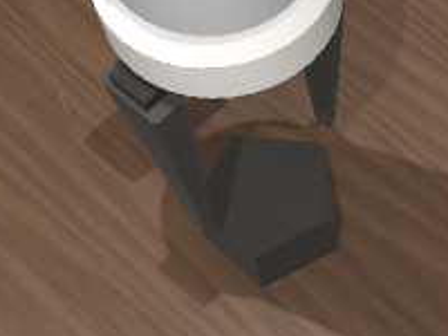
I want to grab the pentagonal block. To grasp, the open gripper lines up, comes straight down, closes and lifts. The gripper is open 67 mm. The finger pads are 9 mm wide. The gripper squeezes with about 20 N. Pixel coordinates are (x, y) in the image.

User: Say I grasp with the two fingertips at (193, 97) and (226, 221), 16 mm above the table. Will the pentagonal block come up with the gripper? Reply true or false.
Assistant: false
